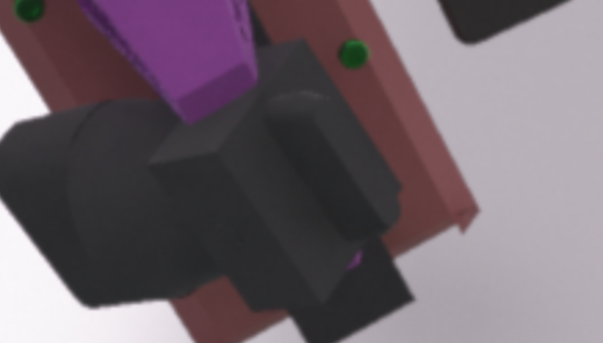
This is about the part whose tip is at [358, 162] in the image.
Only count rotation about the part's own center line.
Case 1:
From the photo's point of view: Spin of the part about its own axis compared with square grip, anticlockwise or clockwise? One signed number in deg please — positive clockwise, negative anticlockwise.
0
